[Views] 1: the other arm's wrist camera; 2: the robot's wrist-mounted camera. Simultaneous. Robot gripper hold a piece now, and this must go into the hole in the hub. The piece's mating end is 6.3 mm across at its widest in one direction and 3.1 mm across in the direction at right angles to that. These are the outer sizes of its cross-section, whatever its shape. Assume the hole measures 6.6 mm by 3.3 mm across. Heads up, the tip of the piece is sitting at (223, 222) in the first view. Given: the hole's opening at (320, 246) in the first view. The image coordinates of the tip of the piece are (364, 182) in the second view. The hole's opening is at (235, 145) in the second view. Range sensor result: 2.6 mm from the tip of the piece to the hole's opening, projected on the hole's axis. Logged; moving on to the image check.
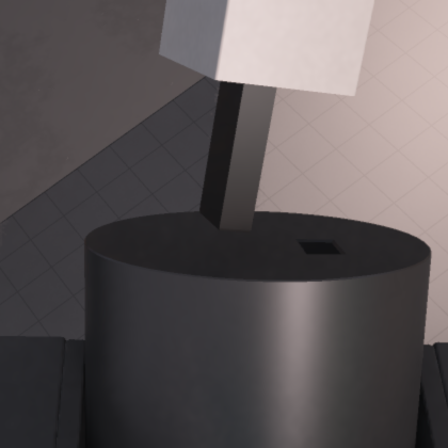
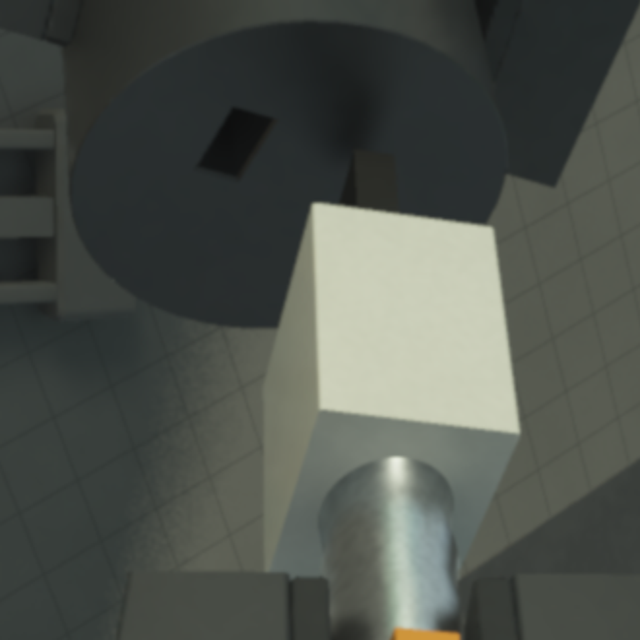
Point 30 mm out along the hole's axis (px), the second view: (274, 474)
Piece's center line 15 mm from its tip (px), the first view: (251, 61)
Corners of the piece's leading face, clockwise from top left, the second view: (354, 147), (394, 152), (374, 217), (335, 211)
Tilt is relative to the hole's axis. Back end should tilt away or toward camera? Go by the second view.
away
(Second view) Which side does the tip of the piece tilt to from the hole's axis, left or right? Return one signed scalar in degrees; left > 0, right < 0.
-4
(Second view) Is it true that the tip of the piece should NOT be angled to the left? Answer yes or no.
no
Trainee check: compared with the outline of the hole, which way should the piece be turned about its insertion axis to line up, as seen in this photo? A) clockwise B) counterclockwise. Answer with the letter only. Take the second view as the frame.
A
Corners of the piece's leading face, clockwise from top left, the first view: (198, 212), (228, 214), (250, 233), (218, 230)
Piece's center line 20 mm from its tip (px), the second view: (376, 373)
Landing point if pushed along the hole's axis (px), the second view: (360, 157)
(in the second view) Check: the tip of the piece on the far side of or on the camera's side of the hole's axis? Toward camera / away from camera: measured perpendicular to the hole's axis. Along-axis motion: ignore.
Far side
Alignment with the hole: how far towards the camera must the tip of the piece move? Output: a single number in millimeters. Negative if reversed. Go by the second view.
3.4
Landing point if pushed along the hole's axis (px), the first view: (223, 249)
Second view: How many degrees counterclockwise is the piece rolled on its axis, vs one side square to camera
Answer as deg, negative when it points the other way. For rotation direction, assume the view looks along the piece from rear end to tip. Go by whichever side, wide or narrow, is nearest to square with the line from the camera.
-16
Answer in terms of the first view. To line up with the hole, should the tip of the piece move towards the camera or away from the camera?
Away
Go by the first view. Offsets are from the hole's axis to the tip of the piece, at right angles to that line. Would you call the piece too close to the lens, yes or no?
Yes
